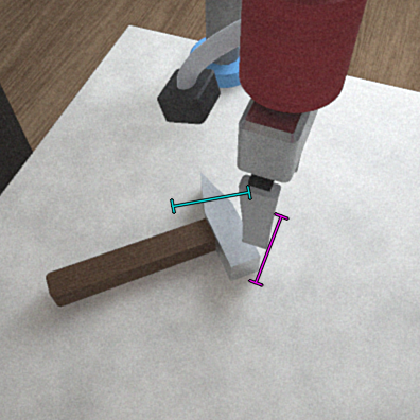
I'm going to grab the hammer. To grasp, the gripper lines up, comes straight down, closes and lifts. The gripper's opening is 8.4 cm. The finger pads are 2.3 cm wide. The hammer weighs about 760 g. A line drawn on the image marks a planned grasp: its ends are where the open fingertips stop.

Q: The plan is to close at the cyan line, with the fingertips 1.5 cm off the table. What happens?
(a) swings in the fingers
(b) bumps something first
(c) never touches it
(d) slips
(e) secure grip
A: a
